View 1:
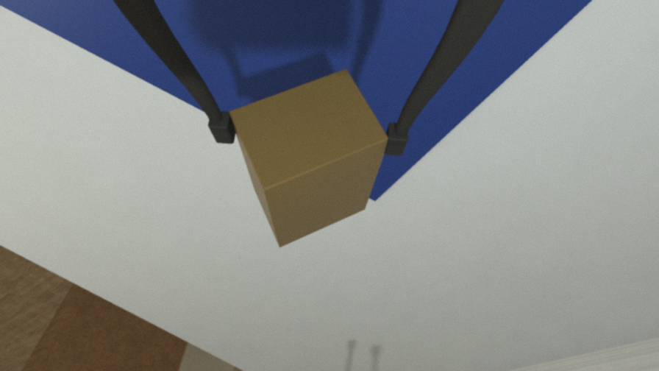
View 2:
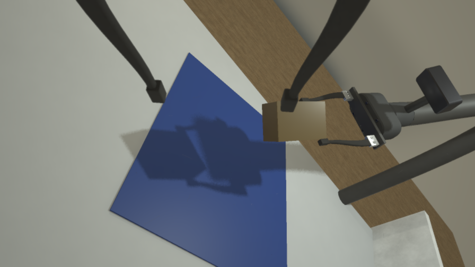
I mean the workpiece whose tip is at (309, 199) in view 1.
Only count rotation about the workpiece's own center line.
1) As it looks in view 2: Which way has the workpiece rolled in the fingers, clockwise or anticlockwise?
Clockwise
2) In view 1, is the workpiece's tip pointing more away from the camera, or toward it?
Away
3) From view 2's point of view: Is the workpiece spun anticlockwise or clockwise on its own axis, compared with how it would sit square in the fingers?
Clockwise
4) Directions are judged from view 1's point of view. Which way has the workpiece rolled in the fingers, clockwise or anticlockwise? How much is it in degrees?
30° anticlockwise
